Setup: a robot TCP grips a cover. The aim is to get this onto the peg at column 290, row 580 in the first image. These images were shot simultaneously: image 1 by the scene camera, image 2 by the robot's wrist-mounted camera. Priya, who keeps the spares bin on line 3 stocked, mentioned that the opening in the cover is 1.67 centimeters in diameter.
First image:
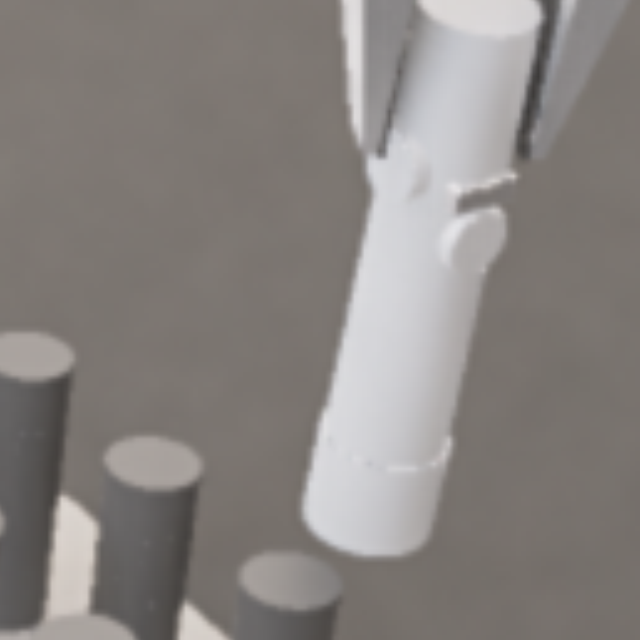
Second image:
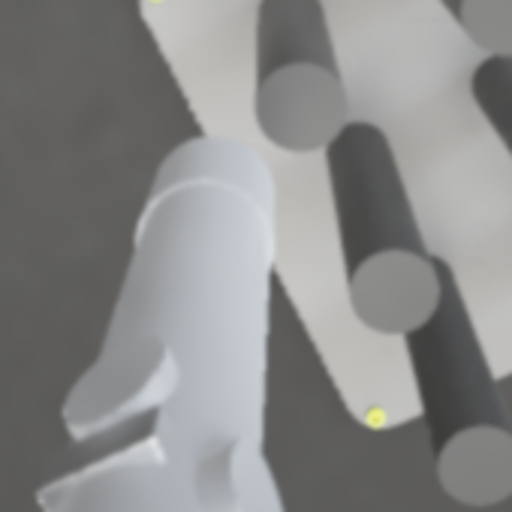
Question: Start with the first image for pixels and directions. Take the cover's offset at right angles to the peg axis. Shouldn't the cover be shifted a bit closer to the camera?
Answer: Yes
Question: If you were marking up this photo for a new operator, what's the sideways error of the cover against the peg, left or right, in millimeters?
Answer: Right, 10.0 mm
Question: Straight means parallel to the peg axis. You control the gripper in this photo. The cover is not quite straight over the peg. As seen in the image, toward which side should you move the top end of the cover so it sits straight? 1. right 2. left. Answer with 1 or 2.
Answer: 2
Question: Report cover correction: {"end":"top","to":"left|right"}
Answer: {"end":"top","to":"left"}
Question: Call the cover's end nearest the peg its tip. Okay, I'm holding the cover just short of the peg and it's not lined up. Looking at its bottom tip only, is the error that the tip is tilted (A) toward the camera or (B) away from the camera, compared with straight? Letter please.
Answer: B
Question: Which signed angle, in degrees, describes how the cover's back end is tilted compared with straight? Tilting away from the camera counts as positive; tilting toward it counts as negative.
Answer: -3.1°
